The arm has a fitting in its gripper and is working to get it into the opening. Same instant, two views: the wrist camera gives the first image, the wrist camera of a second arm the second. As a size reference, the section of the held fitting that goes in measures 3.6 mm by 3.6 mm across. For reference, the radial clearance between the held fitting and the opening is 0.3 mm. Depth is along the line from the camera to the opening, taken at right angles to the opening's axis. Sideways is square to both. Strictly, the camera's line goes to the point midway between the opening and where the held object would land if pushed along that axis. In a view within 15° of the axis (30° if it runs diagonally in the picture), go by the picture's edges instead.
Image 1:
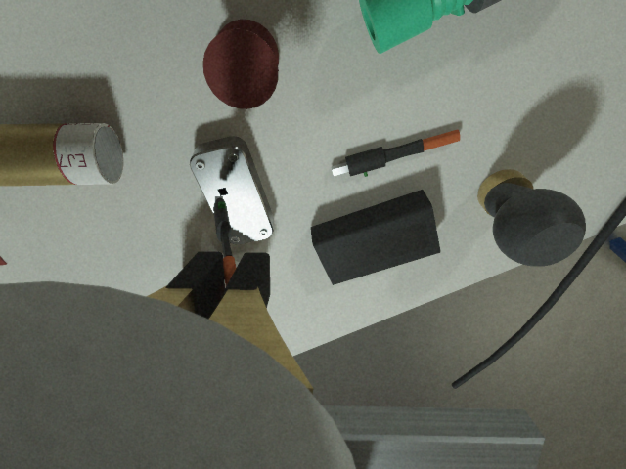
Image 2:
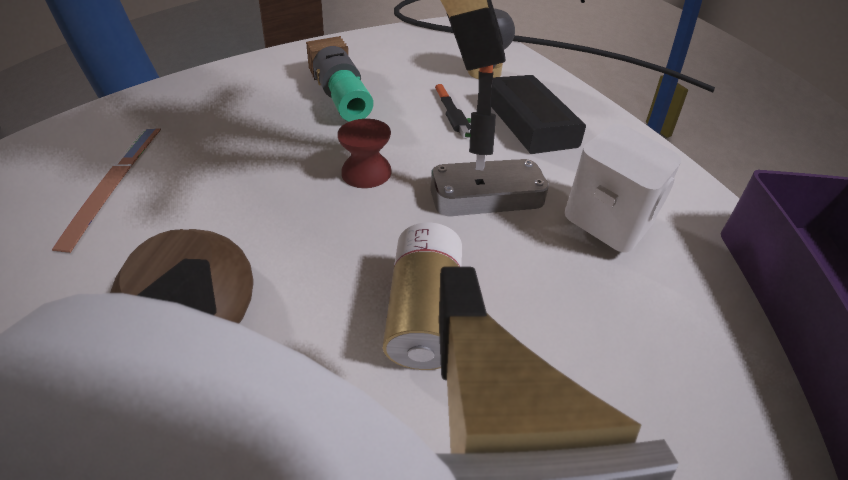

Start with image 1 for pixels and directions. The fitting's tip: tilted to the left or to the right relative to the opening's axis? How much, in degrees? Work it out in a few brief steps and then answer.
Tip at (218, 199)
50 mm back along its center line: (229, 268)
If it were straight, that would be at (198, 275)
The difference has a component of 28.4 px to the right
At about 2.89 px/mm, that's 28.4 / 2.89 = 9.8 mm
Its rear end leans asin(9.8 / 50) = 11° that way, so its tip points to the left
=> left, 11 degrees
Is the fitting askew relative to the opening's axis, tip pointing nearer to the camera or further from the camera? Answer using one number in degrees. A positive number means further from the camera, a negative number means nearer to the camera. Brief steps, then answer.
Tip at (218, 199)
50 mm back along its center line: (229, 268)
If it were straight, that would be at (198, 275)
The difference has a component of 10.8 px nearer to the camera
At about 1.99 px/mm, that's 10.8 / 1.99 = 5.4 mm
Its rear end leans asin(5.4 / 50) = 6° that way, so its tip points further from the camera
=> 6
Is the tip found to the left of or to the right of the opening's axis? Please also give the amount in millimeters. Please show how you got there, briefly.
Tip at (218, 199), opening at (222, 191)
Gap along the axis ≈ 8.4 mm
Pushed straight in, it lands at (221, 190)
Its miss has a component of 2.1 px to the left
Scale that way ≈ 2.13 px/mm
Offset = 2.1 / 2.13 = 1.0 mm
=> left, 1.0 mm
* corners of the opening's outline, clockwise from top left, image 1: (217, 189), (225, 187), (228, 194), (220, 196)
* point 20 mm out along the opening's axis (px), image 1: (216, 215)
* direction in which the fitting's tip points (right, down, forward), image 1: [-0.29, -0.57, 0.77]
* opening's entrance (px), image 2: (479, 181)
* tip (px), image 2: (479, 168)
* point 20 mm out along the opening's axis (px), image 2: (484, 147)
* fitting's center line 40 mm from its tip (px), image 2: (485, 85)
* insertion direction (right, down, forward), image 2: [-0.03, 0.70, 0.71]
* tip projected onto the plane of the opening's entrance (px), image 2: (478, 182)
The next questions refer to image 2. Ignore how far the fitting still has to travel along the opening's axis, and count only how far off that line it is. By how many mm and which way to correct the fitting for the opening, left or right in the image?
0.7 mm right
